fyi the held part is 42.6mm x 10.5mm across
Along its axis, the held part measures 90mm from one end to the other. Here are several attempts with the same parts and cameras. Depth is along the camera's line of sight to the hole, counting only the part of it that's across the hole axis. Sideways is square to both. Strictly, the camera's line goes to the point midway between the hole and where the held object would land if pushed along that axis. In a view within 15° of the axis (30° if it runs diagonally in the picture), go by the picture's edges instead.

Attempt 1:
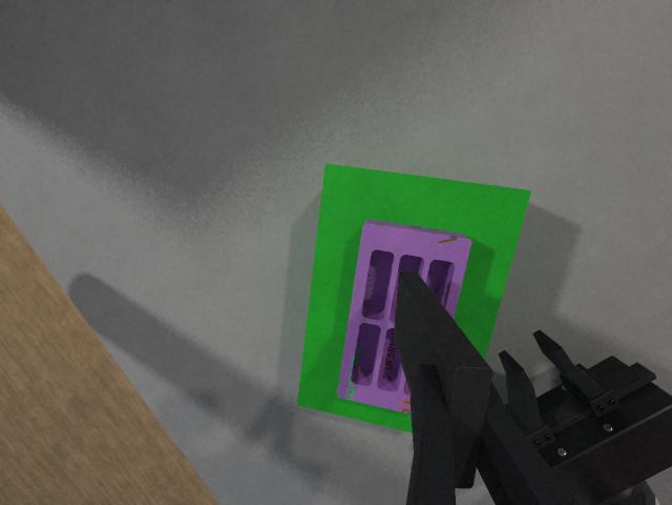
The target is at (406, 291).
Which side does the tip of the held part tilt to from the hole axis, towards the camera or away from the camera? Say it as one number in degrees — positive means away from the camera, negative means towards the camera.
-2
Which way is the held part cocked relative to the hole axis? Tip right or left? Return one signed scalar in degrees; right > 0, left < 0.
-9
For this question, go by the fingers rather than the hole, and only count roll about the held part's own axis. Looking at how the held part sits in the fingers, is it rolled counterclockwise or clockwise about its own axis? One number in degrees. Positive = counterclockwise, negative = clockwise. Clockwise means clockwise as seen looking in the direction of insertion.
0
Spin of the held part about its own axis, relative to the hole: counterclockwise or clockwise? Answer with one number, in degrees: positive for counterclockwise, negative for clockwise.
6
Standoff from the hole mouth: 23.1 mm

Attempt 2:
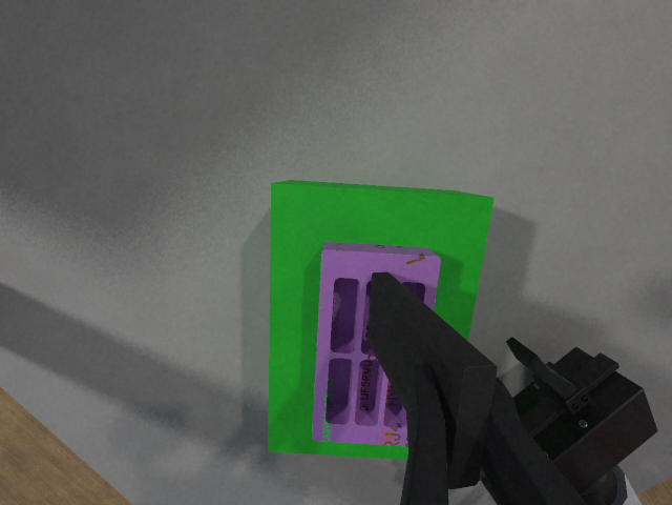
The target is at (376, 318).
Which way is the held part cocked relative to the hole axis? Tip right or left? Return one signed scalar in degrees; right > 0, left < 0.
-11
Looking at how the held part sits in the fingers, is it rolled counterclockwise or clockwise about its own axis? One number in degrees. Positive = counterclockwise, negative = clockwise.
0
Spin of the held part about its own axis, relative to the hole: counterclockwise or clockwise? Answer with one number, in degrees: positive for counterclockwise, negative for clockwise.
2
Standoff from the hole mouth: 2.1 mm

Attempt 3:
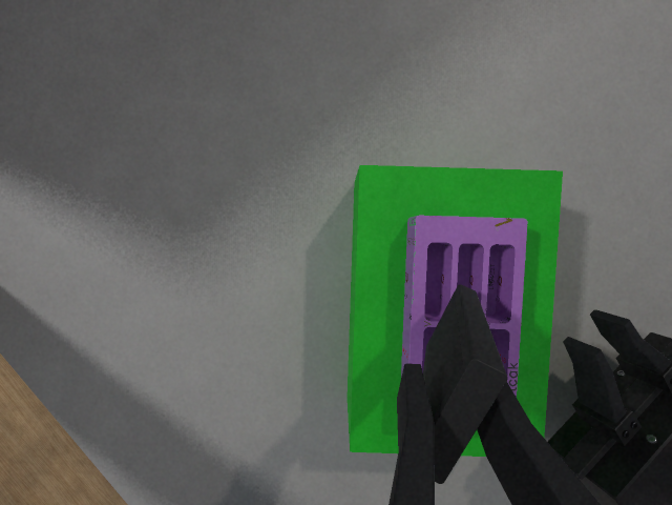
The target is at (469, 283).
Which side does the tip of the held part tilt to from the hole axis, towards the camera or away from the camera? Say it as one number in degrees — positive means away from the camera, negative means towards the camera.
14
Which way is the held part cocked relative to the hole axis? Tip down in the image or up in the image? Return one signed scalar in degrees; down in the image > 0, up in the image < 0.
-13
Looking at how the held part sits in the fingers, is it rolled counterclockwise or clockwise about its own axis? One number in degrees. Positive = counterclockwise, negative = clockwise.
-20
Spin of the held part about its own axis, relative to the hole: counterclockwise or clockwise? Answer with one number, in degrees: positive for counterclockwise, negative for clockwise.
-21
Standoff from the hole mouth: 11.5 mm

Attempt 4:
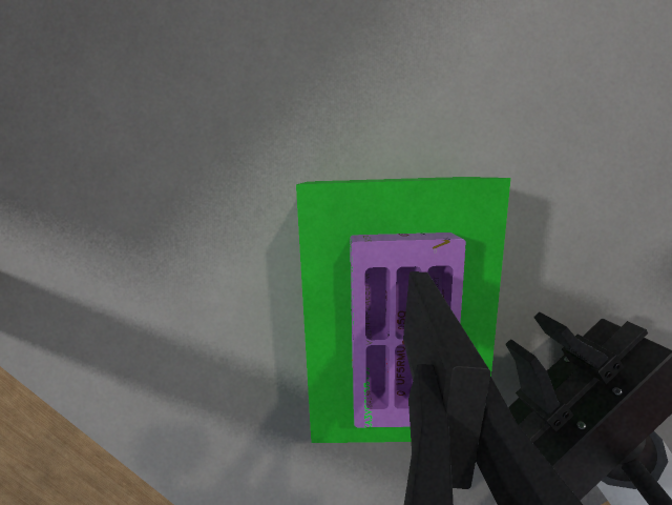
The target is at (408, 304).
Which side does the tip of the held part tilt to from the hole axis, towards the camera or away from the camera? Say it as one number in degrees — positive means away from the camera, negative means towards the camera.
2
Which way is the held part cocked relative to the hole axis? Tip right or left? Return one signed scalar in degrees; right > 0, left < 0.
4
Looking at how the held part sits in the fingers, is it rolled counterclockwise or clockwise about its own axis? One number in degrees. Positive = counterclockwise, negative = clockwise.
0
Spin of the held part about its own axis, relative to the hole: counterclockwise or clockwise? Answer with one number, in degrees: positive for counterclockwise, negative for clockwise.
-4
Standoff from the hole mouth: 10.8 mm

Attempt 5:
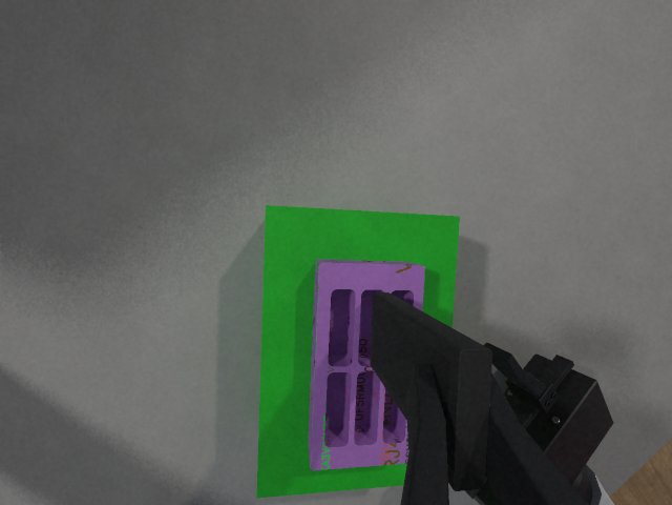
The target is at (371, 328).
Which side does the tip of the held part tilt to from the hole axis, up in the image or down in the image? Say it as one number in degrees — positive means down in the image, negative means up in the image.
1
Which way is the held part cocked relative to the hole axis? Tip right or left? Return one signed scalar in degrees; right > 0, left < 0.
-1
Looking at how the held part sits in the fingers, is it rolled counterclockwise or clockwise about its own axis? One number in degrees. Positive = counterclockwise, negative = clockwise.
0
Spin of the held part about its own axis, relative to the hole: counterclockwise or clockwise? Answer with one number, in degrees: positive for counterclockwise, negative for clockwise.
1
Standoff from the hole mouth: 11.7 mm

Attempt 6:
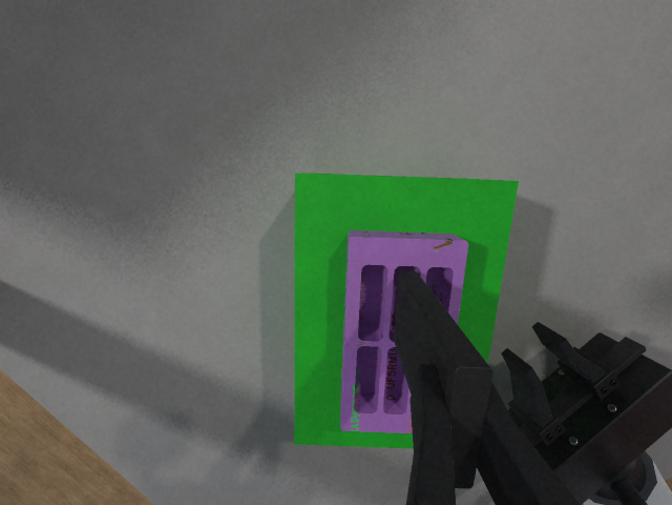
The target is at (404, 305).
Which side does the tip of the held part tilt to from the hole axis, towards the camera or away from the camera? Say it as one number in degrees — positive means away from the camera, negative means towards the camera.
0
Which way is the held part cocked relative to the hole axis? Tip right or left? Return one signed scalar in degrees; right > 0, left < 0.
0
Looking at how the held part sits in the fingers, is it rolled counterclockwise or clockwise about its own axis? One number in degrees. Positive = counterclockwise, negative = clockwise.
0
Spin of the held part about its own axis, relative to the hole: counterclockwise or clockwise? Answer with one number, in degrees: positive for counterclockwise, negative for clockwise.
0
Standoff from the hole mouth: 2.6 mm

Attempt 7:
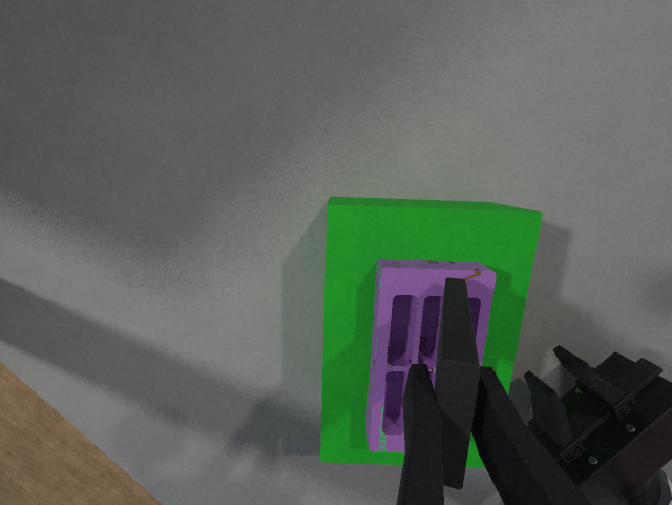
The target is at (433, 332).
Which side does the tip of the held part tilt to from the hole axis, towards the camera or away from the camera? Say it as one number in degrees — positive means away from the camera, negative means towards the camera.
13
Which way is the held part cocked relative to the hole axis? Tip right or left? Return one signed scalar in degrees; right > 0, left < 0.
14
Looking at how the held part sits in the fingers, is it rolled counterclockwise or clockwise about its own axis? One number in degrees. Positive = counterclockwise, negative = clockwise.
0
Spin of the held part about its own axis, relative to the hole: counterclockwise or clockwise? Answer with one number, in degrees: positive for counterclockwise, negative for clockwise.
0
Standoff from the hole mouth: 9.0 mm

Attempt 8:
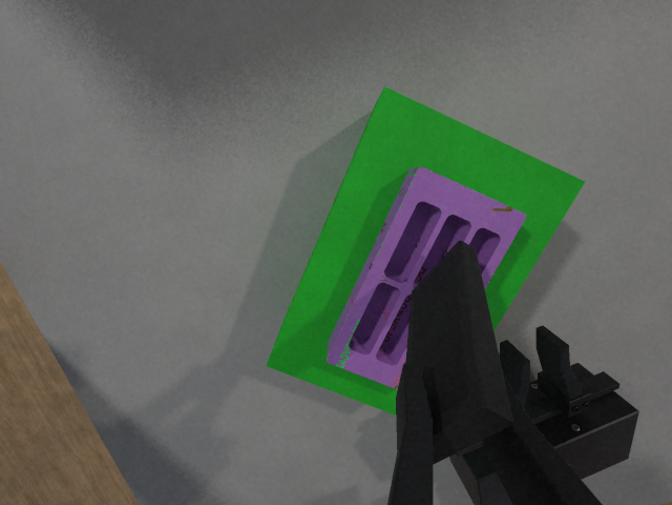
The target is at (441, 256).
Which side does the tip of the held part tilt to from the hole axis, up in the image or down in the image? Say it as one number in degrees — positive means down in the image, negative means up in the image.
-18
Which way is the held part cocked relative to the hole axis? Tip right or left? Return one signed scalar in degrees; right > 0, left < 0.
13
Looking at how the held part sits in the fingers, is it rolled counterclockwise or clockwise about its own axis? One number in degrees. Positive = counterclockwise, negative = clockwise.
-25
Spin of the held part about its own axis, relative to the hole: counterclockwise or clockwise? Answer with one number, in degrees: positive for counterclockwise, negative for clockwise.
-6
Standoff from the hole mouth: 10.4 mm
